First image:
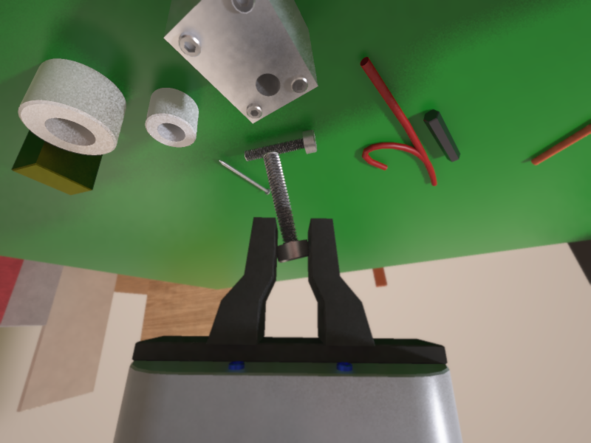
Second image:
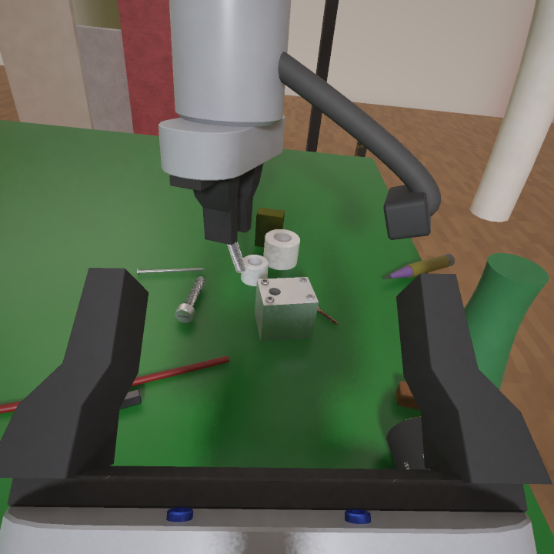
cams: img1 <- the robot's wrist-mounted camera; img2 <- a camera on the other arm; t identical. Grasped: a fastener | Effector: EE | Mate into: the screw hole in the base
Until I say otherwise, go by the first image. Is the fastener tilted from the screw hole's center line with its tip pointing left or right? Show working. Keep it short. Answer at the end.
Tip at [270, 155]
50 mm back along its center line: [294, 256]
If it were straight, that would be at [275, 255]
The difference has a component of 18.9 px right
At about 2.32 px/mm, that's 18.9 / 2.32 = 8.1 mm
Its tail end leans asin(8.1 / 50) = 9° that way, so its tip points left
Answer: Left
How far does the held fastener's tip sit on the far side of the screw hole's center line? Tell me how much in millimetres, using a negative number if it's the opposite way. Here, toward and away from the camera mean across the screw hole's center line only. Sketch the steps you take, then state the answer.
The first image: tip at [270, 155], screw hole at [268, 85]
The second image: tip at [241, 270], screw hole at [274, 291]
Let g be the gap along the axis, d the offset away from the first image's camera, and s the offset to the right in the first image
s ≈ -0.4 mm
In the first image it looks 29.5 mm out along the axis: 0.61 g + 0.8 d = 29.5
In the second image it looks -28.0 mm across the axis (right is positive): -0.94 d - 0.33 s = -28.0
Solving: g = 9.1 mm, d = 29.9 mm
Answer: 29.9
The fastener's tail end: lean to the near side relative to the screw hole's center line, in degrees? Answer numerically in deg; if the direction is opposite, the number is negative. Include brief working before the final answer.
If it were straight, the fastener would be seen about 51° from end-on
It's seen about 65° from end-on
Its tail end leans 65 - 51 = 14° to the far side, so its tip points to the near side
Answer: -14
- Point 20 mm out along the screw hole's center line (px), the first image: [270, 124]
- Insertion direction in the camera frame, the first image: [-0.08, -0.92, 0.39]
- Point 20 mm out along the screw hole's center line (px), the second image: [277, 270]
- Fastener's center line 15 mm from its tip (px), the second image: [236, 255]
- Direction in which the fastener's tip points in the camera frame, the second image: [0.19, 0.76, 0.62]
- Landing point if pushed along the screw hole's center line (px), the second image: [240, 279]
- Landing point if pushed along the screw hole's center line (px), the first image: [270, 139]
